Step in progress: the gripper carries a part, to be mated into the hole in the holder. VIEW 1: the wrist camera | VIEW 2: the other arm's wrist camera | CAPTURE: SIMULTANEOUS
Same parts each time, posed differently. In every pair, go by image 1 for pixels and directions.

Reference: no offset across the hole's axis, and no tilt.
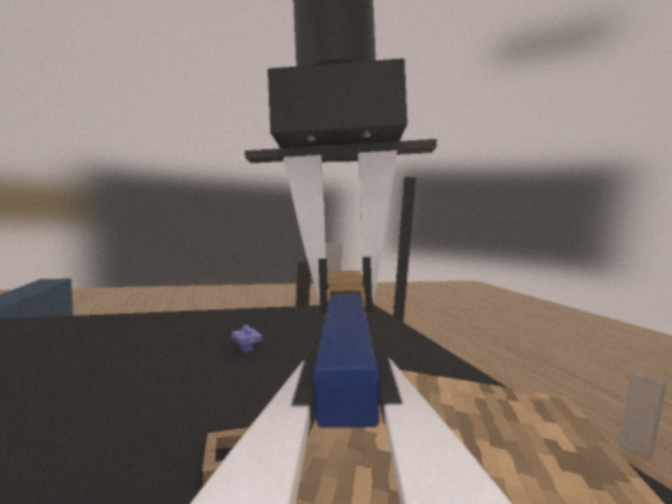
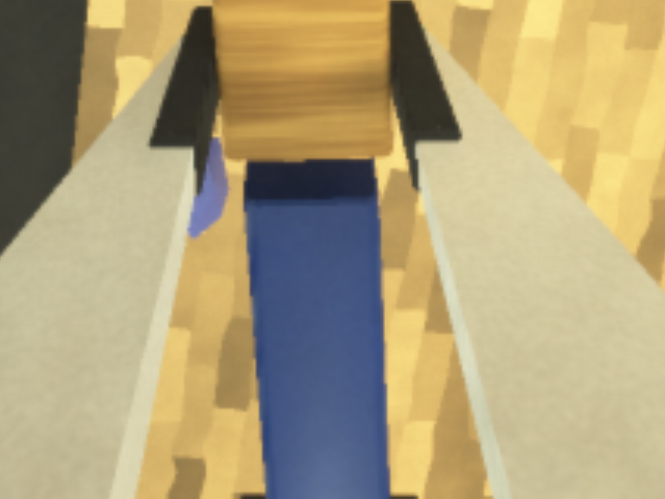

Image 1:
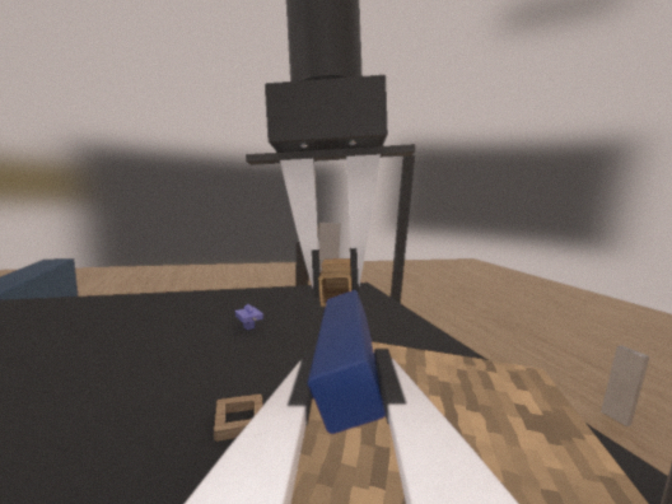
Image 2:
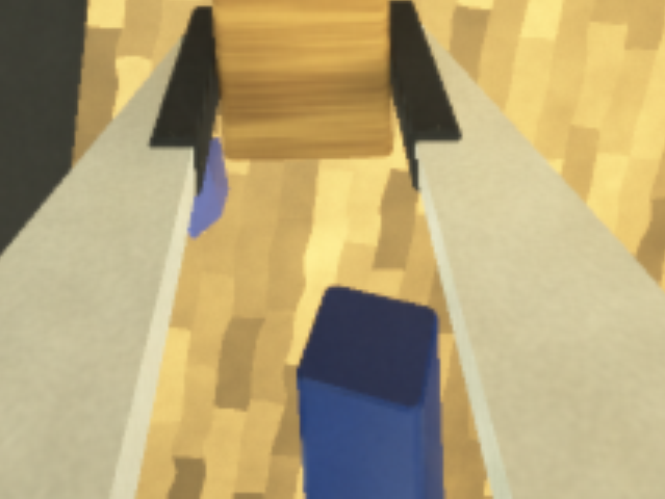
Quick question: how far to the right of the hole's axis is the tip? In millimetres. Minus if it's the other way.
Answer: 8.1

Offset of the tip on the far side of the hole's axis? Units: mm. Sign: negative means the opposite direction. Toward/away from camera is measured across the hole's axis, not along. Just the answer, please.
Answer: -1.2

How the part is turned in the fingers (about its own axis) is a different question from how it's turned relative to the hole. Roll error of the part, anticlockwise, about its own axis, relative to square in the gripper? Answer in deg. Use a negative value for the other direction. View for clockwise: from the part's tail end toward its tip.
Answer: 18

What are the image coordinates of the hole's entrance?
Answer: [335, 290]

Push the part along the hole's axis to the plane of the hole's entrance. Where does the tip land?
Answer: [346, 289]

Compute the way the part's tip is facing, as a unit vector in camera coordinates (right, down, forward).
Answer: [0.05, -0.11, 0.99]

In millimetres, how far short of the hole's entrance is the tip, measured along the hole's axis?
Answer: 42.9 mm

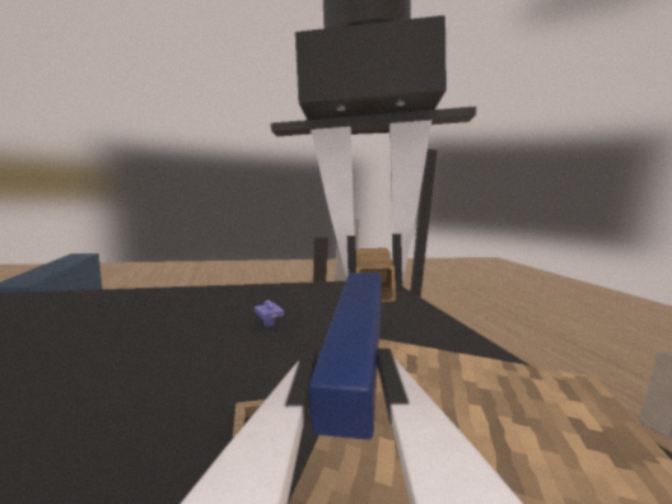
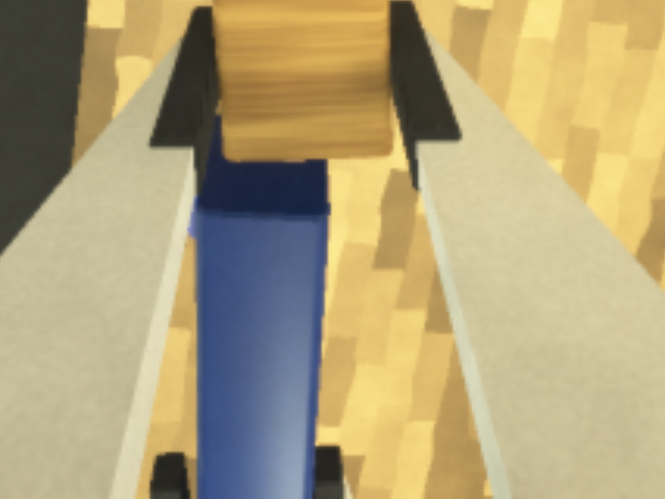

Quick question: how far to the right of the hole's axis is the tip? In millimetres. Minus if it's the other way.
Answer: -7.1

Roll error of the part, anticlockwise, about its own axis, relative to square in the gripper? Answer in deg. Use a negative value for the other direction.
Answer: 1

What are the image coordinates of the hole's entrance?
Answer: [375, 284]

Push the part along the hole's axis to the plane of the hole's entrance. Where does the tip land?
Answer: [364, 284]

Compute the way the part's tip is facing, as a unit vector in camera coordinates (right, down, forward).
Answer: [0.18, -0.30, 0.94]

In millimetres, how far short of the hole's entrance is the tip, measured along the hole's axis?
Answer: 9.1 mm

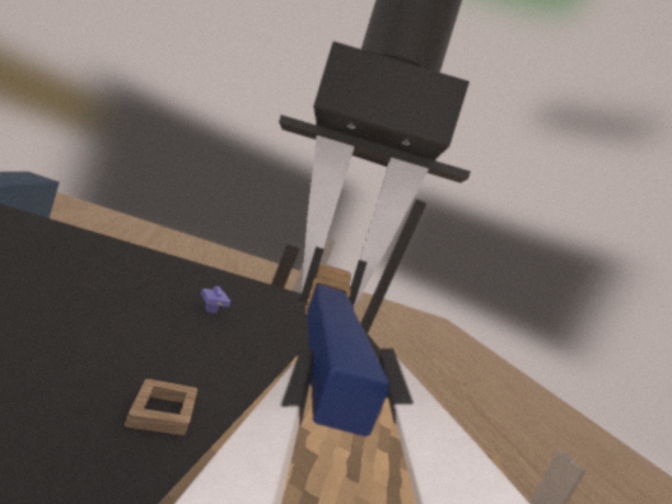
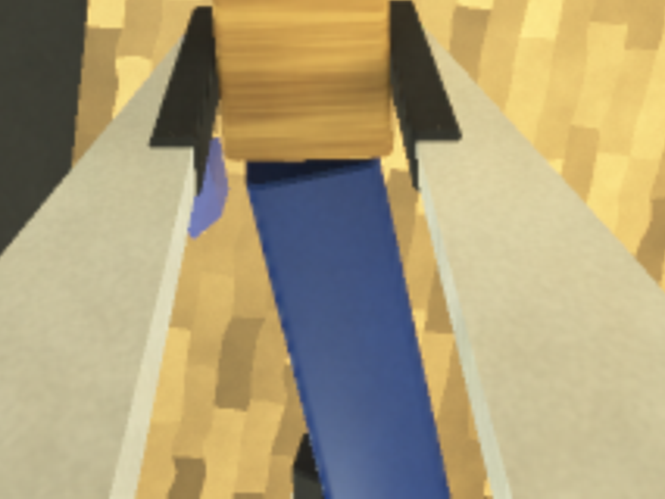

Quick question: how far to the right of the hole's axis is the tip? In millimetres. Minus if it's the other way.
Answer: -0.1

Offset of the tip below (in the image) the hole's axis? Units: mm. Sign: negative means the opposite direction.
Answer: -0.2

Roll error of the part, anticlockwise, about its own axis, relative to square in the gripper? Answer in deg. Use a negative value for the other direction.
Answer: -23

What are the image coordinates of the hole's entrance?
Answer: [327, 301]

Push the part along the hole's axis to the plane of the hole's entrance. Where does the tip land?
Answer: [327, 301]

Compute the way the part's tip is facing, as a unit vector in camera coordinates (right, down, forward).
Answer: [-0.09, -0.17, 0.98]

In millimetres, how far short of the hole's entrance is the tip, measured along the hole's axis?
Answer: 3.8 mm

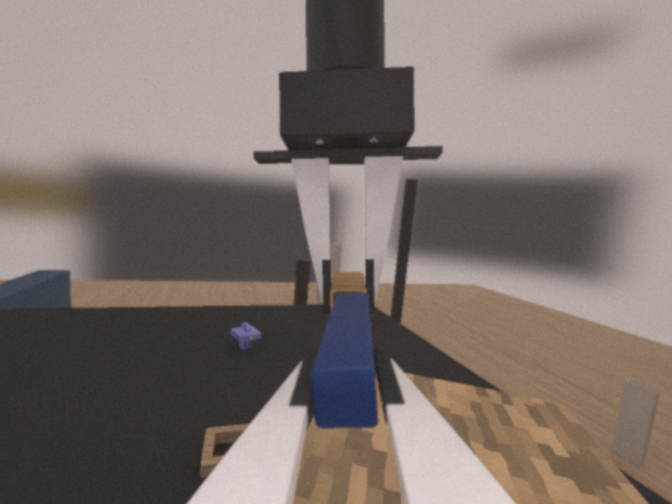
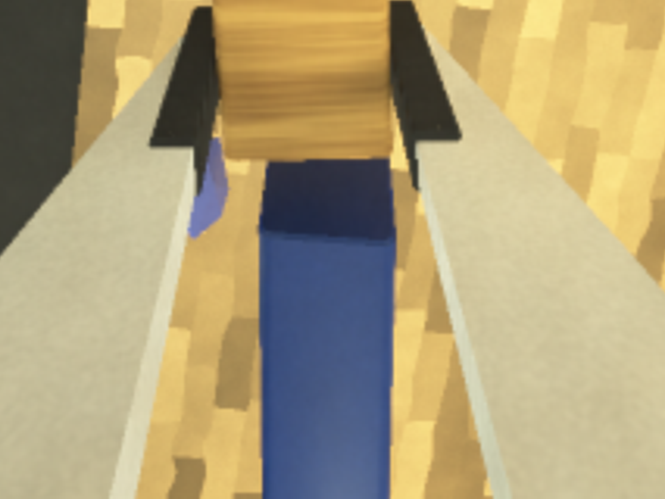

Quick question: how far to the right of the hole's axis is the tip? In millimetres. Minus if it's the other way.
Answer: 2.7

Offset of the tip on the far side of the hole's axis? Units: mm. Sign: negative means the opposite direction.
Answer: -2.1

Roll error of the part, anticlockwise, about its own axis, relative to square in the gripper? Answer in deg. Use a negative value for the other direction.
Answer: 2

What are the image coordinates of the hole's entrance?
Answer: [348, 306]

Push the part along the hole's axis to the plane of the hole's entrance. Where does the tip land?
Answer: [352, 303]

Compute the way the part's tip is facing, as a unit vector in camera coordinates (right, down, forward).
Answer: [0.10, -0.11, 0.99]

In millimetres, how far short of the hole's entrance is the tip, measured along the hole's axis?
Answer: 12.5 mm
